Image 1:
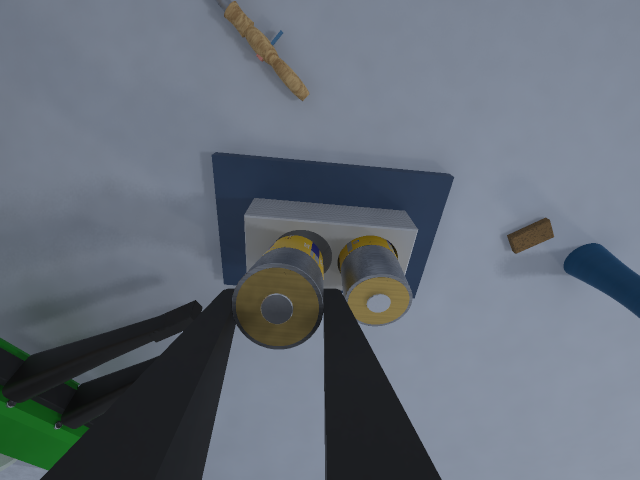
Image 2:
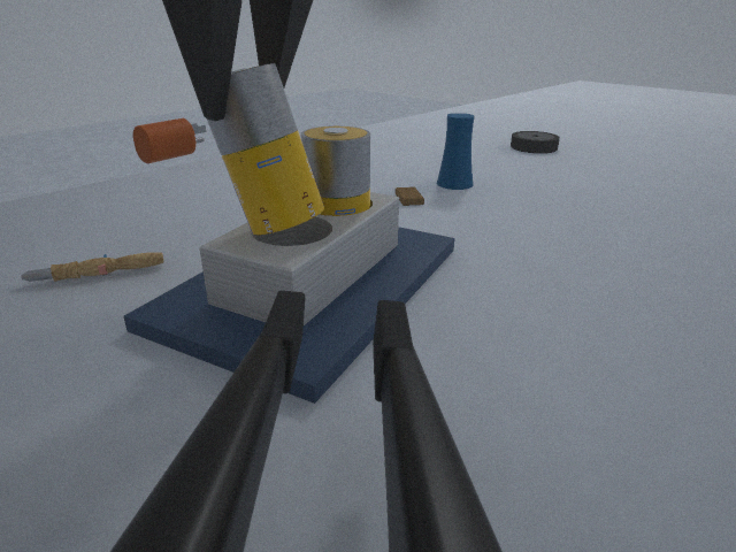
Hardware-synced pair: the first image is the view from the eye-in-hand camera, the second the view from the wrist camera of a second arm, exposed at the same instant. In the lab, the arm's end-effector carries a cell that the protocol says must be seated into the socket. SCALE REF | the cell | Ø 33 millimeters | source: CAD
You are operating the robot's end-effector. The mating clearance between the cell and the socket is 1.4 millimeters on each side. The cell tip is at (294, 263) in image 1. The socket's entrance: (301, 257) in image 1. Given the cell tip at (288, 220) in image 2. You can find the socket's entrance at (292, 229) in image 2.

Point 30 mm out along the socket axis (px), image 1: (298, 289)
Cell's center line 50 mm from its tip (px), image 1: (281, 296)
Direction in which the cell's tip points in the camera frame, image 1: [0.01, -0.18, 0.98]
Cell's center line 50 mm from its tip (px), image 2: (245, 104)
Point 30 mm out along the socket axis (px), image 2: (287, 162)
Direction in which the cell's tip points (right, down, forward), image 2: [0.29, 0.89, 0.34]
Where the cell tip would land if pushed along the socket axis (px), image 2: (289, 232)
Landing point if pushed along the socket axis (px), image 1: (295, 258)

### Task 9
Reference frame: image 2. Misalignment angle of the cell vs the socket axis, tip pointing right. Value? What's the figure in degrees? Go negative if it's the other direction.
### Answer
16

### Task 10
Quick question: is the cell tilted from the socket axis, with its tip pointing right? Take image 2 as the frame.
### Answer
Yes

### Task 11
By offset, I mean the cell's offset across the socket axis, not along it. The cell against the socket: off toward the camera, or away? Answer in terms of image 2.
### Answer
toward the camera

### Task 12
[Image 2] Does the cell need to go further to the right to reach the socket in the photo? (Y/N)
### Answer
Y

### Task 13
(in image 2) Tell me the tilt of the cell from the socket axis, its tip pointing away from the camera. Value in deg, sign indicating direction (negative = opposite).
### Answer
-10

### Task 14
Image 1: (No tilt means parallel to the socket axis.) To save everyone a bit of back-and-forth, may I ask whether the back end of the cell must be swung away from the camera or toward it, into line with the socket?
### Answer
Away

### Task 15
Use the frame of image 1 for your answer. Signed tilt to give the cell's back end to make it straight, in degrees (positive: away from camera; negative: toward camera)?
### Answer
+18°
